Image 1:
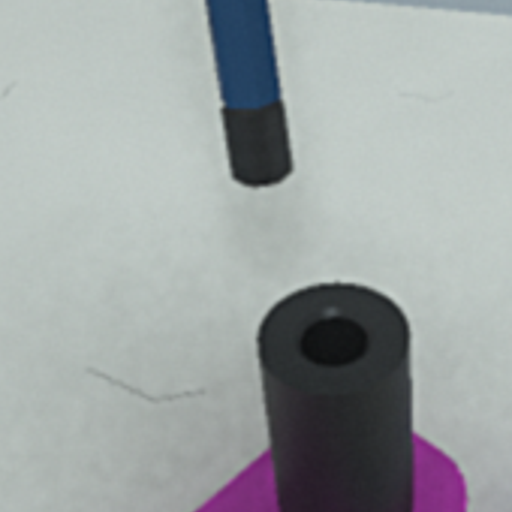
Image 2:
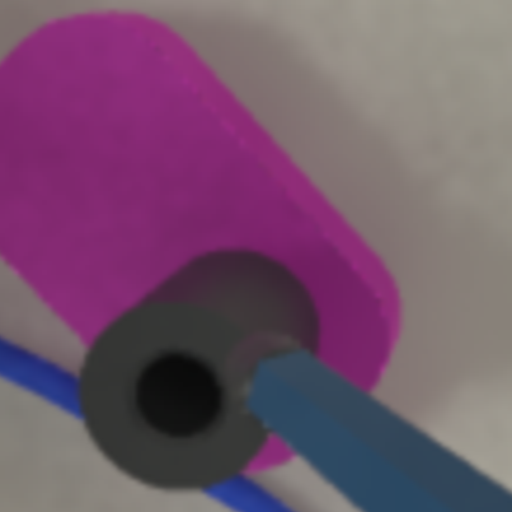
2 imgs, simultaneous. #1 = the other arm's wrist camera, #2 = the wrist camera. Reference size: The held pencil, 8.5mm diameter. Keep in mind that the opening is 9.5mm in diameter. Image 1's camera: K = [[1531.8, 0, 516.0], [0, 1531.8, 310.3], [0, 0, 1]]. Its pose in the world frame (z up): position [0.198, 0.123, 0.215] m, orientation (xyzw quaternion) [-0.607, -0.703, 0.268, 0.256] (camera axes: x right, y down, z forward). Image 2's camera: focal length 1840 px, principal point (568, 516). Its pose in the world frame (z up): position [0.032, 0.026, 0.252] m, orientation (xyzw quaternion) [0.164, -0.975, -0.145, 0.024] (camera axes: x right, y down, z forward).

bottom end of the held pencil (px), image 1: (263, 178)
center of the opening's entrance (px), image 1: (333, 336)
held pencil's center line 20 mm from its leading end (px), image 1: (241, 34)
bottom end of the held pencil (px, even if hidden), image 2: (264, 373)
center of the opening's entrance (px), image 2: (176, 398)
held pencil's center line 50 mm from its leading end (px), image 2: (410, 488)
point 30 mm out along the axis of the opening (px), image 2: (111, 471)
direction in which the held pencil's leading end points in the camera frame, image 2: [-0.36, -0.24, 0.90]
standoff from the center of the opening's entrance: 19 mm
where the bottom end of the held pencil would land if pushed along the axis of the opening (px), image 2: (292, 335)
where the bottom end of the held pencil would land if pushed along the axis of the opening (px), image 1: (274, 277)
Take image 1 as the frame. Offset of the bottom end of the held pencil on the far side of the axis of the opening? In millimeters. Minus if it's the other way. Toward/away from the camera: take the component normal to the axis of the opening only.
13
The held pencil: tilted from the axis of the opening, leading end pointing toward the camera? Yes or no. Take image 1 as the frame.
yes
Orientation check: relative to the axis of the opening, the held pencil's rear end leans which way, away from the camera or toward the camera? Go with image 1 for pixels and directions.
away
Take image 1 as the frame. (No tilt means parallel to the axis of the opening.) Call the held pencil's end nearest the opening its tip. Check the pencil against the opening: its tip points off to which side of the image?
Right
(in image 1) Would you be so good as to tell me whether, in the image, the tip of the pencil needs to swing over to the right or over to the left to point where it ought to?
It needs to swing 3° over to the left.
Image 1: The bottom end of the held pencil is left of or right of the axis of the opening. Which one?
left
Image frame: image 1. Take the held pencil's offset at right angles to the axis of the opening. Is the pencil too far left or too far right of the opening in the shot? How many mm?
Left, 7 mm
